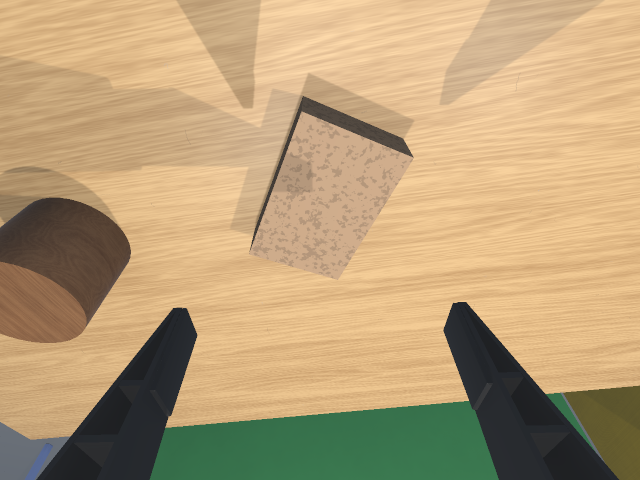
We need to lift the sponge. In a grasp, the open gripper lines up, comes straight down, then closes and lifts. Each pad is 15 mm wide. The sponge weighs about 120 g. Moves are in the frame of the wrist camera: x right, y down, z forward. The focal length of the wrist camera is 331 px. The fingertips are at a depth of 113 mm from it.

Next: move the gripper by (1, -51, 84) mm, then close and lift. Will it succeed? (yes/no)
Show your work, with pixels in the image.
Open fingertips: (249, 201) and (395, 198)
Their height above the table: 15 mm
Way in: clear.
The fingers overlap it by 12 mm from their tips.
Width at the pads: 72 mm
Once gripped, the pads press on it about 20° from head-on.
Weight: about 120 g
Center of mass: (322, 198), 1 mm horizontally from the middle of where it's gripped
The pads can hold that.
Answer: yes

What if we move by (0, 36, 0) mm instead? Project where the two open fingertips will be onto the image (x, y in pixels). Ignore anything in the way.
(192, 426) and (447, 420)

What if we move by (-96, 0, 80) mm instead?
(79, 287) and (229, 284)

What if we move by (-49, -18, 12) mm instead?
(74, 267) and (305, 263)

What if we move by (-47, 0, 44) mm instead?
(128, 298) and (311, 295)
